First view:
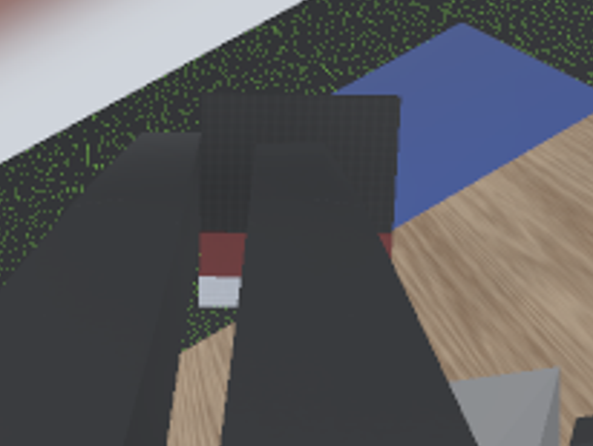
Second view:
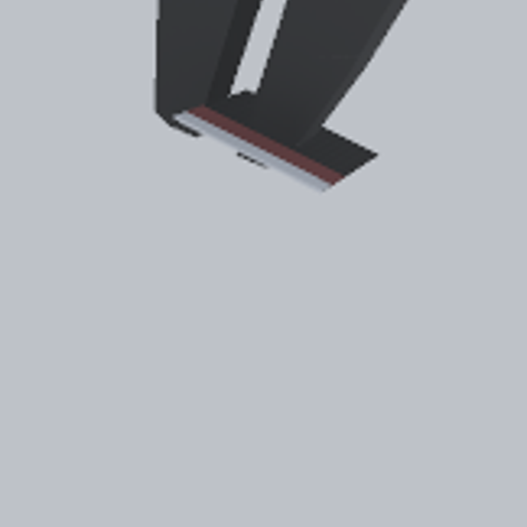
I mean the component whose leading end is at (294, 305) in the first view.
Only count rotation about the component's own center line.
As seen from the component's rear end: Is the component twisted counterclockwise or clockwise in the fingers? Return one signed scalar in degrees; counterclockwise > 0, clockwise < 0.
3
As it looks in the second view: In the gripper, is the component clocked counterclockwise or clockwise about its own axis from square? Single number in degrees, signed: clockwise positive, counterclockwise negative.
3
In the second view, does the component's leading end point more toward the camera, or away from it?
toward
